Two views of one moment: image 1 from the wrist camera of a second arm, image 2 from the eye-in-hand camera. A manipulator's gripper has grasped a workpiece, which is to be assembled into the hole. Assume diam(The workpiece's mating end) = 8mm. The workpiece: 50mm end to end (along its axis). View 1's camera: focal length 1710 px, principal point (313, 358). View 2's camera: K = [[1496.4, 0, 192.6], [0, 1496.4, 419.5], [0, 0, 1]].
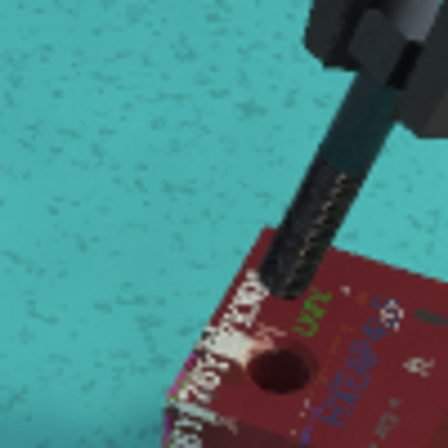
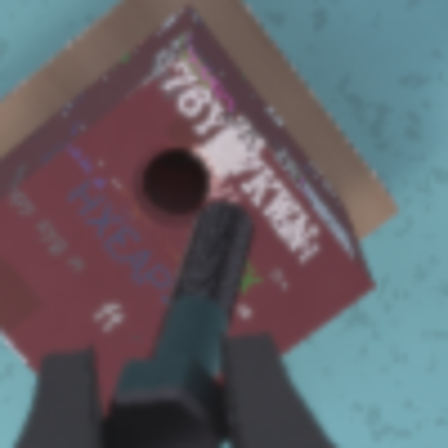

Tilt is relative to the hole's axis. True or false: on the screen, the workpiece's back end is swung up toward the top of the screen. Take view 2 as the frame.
False
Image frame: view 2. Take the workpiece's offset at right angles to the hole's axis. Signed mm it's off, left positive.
-6 mm
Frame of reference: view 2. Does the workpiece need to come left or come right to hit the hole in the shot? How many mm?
Left, 6 mm
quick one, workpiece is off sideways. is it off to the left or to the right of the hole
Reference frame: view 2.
to the right
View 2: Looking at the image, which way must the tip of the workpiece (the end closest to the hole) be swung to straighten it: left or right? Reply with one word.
left
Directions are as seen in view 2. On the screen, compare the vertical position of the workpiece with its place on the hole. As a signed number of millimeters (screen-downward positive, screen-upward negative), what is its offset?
+3 mm
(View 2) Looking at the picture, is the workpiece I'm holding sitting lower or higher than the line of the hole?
lower
